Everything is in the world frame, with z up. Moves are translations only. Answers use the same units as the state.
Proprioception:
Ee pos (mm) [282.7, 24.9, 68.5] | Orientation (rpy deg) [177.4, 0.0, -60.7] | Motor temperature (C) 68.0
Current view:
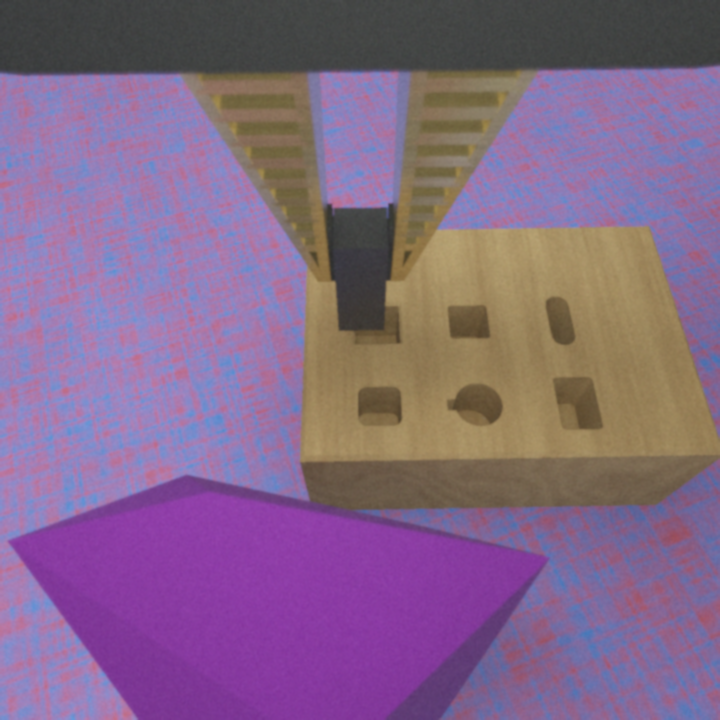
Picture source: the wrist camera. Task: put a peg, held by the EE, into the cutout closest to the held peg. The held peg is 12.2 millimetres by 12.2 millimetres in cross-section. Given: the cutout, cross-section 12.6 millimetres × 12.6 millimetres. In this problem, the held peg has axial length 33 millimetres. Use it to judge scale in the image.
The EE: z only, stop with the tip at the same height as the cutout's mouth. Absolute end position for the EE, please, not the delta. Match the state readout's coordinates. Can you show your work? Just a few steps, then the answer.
Now at [282.7, 24.9, 68.5]
Move by [0.0, 0.0, -6.1]
x: 282.7 + 0.0 = 282.7
y: 24.9 + 0.0 = 24.9
z: 68.5 - 6.1 = 62.4
Final answer: [282.7, 24.9, 62.4]
